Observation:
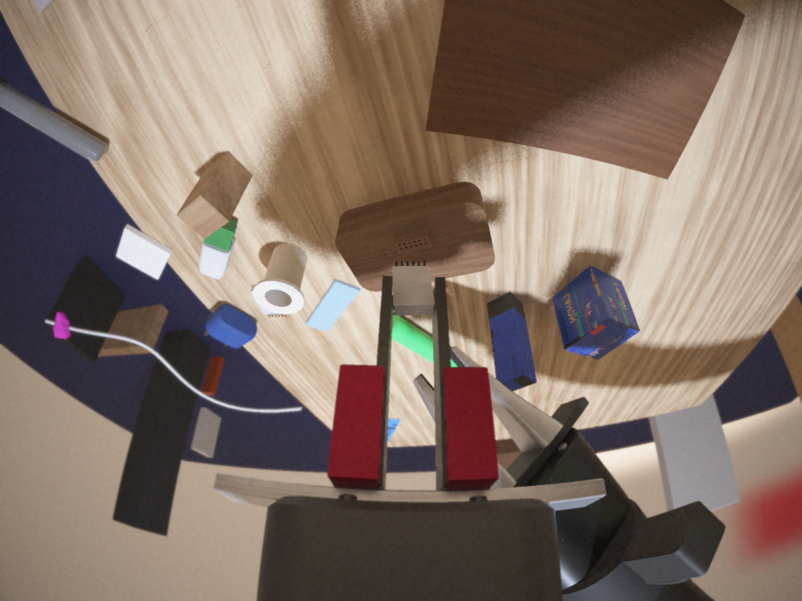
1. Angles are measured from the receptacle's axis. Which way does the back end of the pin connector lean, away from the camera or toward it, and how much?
Toward the camera, 11 degrees.
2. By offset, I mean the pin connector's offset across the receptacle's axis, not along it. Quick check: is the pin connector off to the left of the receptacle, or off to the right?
It's off to the left.
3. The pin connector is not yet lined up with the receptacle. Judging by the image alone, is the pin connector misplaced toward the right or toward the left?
Toward the left
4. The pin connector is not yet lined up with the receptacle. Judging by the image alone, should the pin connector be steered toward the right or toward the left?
Toward the right
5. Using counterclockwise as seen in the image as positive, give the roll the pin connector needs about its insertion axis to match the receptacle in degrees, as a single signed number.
19
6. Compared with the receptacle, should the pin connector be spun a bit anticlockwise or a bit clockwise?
anticlockwise
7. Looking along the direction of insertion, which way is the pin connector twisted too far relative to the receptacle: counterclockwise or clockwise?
clockwise
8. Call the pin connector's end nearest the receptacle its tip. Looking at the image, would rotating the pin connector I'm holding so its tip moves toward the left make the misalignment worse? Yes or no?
Yes
